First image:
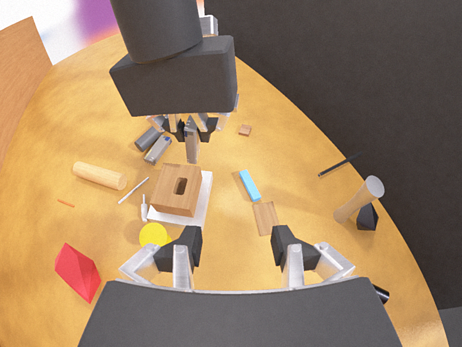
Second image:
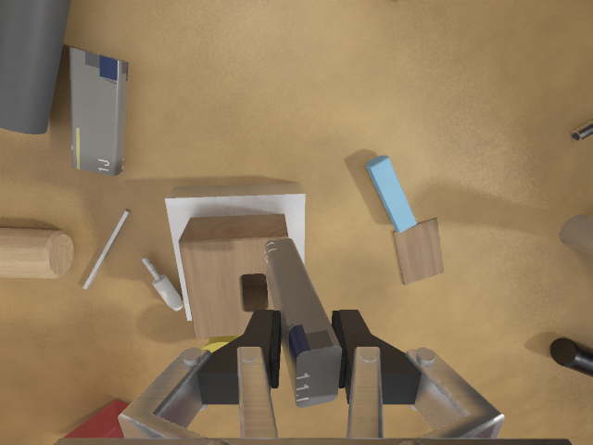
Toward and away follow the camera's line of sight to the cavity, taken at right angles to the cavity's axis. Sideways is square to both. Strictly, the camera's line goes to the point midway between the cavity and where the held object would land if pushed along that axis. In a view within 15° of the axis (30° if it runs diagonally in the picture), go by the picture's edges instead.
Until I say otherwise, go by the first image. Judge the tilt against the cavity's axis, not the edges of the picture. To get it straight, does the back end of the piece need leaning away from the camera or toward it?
Away from the camera
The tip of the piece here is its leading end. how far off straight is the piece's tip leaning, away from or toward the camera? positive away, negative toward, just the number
+5°
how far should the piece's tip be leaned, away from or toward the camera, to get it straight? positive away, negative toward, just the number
-5°
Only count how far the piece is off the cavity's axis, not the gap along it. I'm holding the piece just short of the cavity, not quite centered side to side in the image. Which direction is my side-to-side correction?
Leftward.
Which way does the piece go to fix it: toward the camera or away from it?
Toward the camera, 22 mm.
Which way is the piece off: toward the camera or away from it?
Away from the camera, 22 mm.
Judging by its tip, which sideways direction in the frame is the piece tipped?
Left
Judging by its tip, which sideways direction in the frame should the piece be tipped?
Right
